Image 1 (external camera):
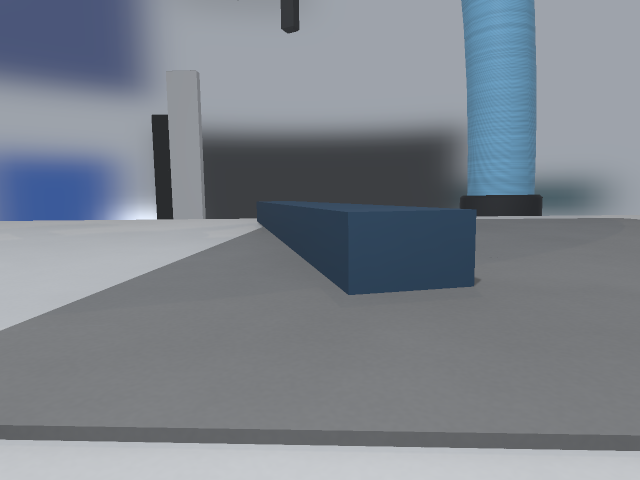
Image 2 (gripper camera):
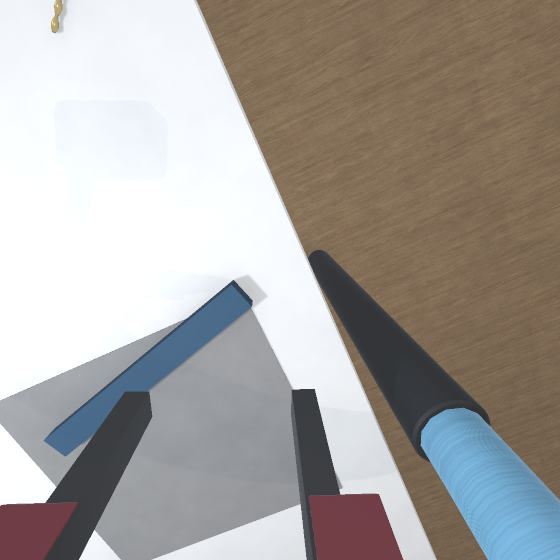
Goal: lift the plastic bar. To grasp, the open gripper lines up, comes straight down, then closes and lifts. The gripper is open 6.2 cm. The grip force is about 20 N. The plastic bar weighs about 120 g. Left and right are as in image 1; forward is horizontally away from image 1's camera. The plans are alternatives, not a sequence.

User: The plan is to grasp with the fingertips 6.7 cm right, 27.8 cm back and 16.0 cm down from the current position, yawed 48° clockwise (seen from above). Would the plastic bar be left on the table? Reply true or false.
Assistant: true

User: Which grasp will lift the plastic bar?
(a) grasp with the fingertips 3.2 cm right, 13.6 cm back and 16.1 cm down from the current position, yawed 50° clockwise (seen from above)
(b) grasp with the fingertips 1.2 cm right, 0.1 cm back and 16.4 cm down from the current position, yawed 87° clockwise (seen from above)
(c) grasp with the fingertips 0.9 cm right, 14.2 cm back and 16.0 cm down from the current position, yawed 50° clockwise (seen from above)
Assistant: (a)

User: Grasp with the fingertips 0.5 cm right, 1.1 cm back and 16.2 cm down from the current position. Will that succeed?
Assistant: No
